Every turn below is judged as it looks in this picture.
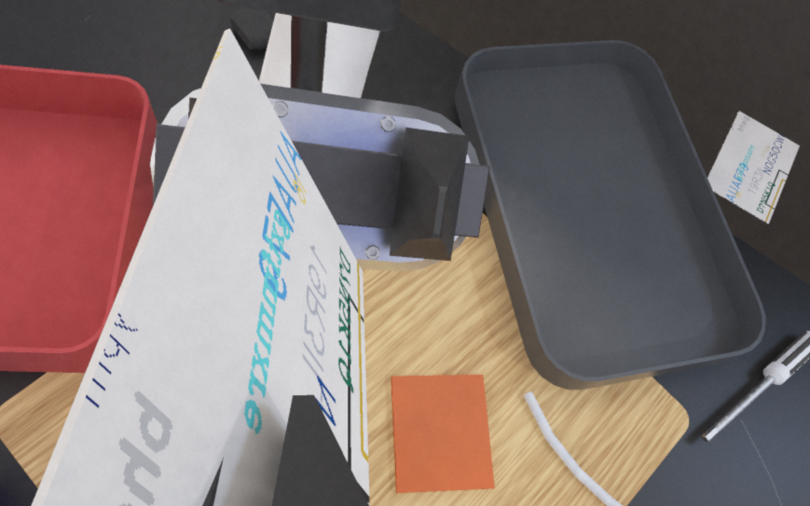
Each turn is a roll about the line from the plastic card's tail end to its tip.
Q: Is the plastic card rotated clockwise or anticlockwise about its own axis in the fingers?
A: anticlockwise
